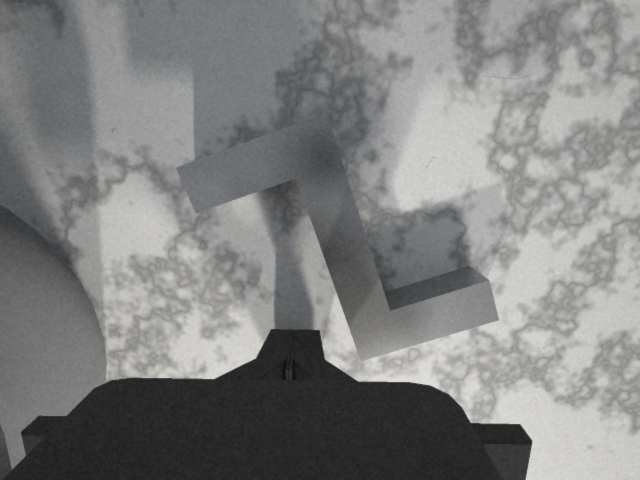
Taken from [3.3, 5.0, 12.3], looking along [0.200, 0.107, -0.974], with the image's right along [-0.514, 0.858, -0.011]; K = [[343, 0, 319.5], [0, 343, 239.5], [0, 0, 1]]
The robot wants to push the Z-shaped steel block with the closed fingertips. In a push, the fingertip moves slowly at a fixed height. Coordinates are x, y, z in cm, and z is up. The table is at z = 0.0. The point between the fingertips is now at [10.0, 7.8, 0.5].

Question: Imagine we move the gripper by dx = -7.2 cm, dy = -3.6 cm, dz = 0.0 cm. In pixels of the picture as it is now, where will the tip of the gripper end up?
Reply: [309, 133]

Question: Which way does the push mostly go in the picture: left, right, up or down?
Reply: up

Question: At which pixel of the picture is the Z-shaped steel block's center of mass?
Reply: [343, 241]

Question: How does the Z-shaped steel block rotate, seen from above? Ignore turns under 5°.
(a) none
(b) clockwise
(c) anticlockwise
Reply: b
